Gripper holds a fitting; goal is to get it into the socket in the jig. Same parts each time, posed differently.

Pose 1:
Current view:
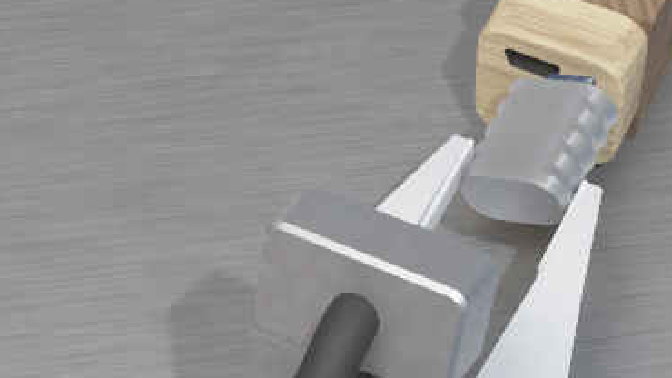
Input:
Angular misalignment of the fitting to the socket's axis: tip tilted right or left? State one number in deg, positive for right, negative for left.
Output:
0.0
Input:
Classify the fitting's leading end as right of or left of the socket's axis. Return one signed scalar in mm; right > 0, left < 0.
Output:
15
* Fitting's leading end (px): (574, 80)
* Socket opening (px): (531, 65)

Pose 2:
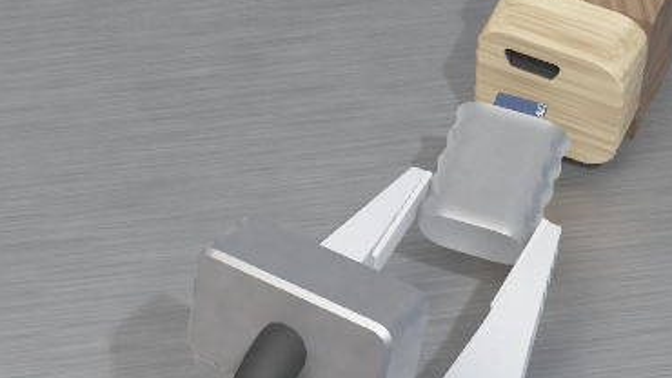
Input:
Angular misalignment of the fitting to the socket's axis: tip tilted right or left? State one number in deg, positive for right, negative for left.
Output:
-7.1
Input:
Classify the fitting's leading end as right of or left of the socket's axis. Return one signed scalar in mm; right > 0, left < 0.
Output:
3
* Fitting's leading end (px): (522, 102)
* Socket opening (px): (531, 65)

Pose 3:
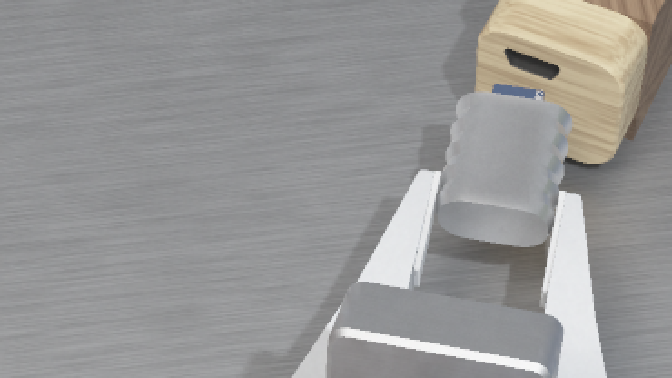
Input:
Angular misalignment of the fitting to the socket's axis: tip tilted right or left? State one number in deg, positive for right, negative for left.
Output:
-13.8
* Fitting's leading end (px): (518, 91)
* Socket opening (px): (531, 65)

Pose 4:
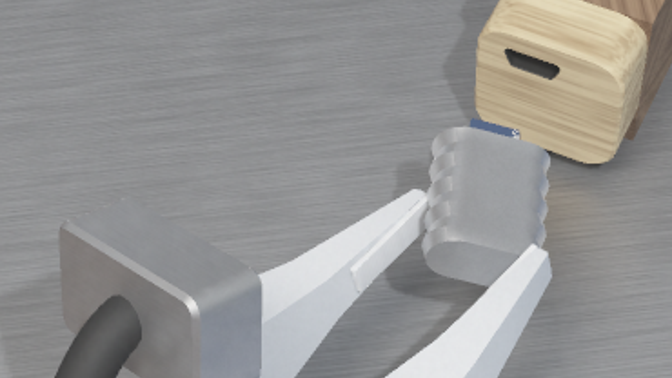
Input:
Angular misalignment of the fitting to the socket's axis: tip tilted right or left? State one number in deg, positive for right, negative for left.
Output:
-19.0
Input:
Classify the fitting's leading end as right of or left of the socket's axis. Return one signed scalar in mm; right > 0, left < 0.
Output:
-1
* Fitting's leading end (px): (493, 128)
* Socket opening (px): (531, 65)

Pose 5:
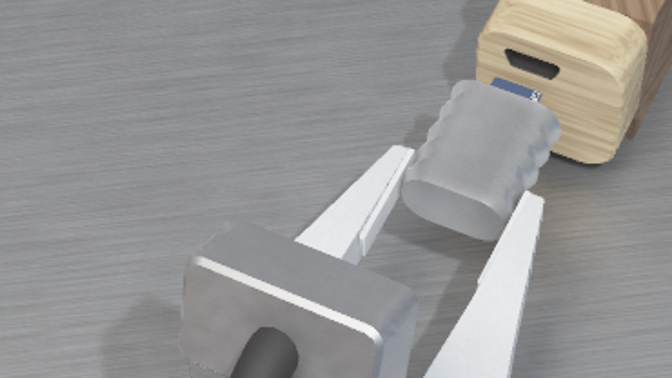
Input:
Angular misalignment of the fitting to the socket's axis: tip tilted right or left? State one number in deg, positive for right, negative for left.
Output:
0.0
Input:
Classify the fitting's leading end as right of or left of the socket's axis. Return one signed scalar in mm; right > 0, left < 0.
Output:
0
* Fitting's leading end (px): (518, 89)
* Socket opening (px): (531, 65)
